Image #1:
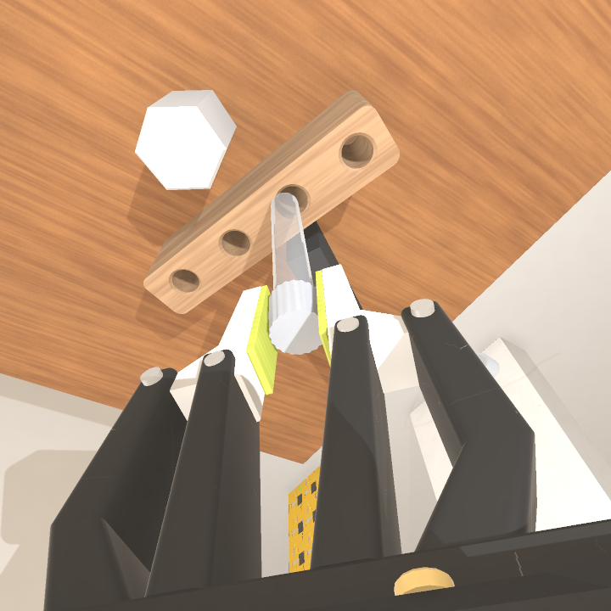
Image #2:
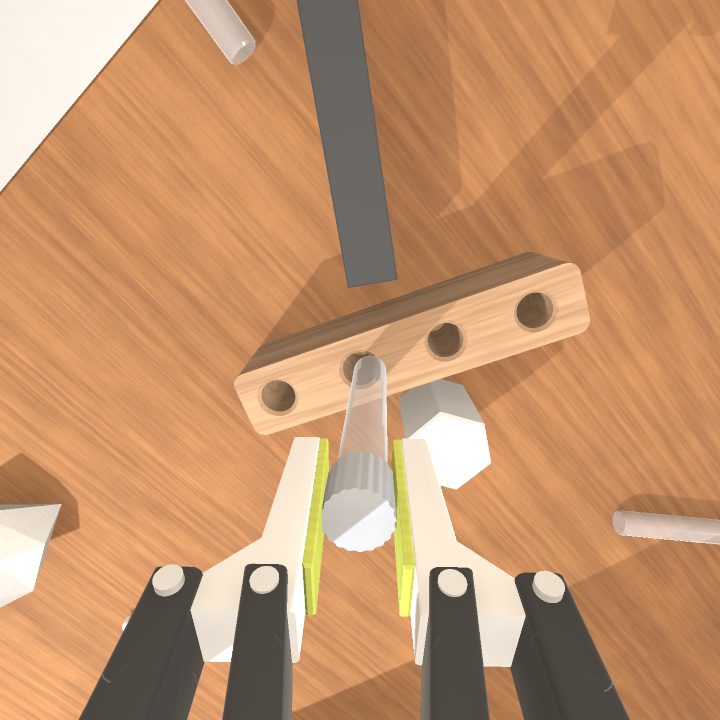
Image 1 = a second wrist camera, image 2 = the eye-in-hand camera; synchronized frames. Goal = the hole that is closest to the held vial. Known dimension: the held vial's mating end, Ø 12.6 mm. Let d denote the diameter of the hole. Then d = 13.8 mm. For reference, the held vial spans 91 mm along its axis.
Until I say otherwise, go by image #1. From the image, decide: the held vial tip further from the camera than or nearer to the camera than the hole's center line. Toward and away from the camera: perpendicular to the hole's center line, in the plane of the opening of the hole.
further
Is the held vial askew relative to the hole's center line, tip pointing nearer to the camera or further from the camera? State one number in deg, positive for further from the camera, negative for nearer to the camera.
1
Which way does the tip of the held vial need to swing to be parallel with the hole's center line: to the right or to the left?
right
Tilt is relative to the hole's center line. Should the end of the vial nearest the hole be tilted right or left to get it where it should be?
right
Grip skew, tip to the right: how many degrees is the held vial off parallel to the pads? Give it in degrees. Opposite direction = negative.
-2
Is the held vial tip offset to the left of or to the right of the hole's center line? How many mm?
left, 4 mm
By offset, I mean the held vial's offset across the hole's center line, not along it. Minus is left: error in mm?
-4 mm
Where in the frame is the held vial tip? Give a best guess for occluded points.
(284, 205)
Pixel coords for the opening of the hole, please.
(292, 202)
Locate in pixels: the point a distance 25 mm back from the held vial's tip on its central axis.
(287, 228)
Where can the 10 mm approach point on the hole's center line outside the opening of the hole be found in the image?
(293, 210)
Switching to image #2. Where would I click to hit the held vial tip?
(370, 370)
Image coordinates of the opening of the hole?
(360, 369)
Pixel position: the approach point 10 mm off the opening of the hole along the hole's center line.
(359, 379)
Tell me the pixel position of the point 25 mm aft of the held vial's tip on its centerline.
(368, 394)
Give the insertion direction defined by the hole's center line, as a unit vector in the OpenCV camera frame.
[0.01, -0.32, 0.95]
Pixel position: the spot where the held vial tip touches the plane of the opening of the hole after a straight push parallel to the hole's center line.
(370, 369)
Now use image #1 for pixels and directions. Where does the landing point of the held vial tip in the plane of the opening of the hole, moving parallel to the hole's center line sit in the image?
(284, 204)
